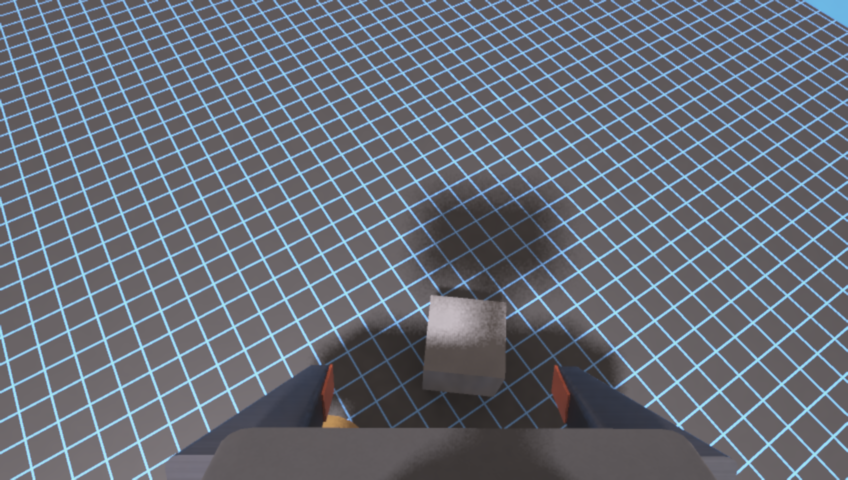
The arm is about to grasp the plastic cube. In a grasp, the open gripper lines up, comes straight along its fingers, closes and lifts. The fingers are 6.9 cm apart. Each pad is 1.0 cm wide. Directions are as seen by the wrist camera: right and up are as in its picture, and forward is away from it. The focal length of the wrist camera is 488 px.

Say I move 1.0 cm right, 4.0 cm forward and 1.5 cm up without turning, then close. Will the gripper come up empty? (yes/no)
no
